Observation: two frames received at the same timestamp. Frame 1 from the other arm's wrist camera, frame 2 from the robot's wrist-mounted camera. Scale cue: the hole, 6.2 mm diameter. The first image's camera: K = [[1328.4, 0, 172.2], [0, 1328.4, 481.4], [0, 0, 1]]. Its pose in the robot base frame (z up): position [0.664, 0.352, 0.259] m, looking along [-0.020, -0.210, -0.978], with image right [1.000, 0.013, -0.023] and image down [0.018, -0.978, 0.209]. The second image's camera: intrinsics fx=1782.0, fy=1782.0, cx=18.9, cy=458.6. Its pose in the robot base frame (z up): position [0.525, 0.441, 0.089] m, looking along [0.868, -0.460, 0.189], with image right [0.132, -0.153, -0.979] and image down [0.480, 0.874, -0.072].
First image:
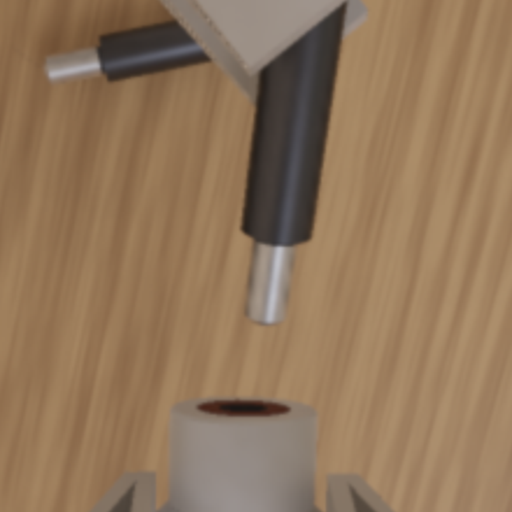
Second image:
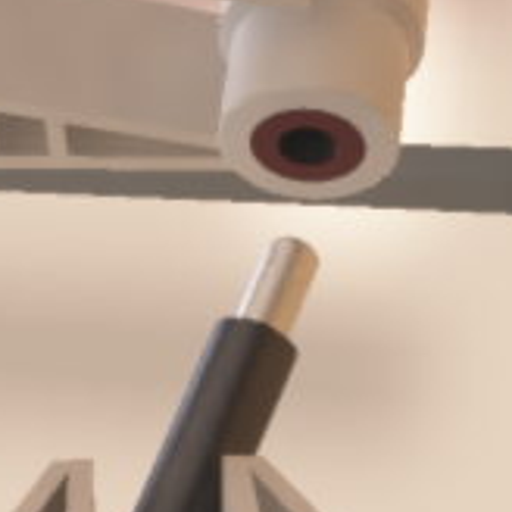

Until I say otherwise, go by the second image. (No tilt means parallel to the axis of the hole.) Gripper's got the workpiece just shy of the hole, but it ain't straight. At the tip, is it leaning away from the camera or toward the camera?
Toward

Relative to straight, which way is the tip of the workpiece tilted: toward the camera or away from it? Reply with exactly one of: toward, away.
toward

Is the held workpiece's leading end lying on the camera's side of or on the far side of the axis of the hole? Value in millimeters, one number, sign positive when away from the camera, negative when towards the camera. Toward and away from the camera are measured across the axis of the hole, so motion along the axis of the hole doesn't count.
2

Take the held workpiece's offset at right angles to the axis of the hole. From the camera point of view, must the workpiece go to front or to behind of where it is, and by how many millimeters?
To front, 2 mm

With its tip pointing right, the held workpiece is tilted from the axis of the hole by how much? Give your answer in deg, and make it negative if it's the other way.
14.3

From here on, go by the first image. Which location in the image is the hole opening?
(243, 408)

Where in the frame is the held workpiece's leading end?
(264, 320)

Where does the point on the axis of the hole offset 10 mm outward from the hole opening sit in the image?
(245, 326)

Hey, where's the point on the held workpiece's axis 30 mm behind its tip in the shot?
(298, 66)

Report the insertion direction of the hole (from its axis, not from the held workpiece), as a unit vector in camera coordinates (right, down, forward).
[-0.01, 0.97, 0.23]

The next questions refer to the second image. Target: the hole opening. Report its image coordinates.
(307, 146)

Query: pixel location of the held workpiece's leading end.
(296, 247)

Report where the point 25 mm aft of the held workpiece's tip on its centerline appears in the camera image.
(202, 465)

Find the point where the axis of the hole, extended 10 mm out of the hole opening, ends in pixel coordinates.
(297, 227)

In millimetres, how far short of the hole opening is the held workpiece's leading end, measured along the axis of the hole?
11 mm

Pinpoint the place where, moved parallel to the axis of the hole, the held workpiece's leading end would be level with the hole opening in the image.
(307, 160)

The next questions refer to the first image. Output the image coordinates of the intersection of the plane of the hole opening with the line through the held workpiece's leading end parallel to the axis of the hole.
(261, 408)
